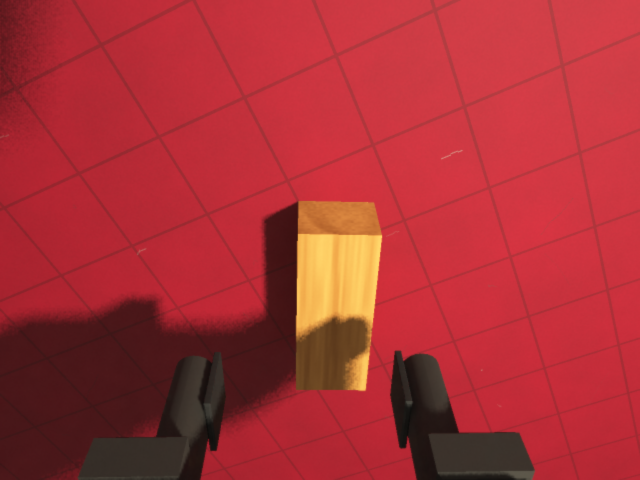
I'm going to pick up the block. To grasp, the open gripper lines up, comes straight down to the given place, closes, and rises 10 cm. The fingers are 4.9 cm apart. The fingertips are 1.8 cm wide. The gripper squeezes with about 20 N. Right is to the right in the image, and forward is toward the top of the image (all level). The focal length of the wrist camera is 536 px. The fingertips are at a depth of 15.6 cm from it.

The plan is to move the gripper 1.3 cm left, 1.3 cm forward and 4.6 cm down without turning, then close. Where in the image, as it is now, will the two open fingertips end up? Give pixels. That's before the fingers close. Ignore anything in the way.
[199, 252] and [338, 251]

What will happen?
A finger hits the block on the way in.
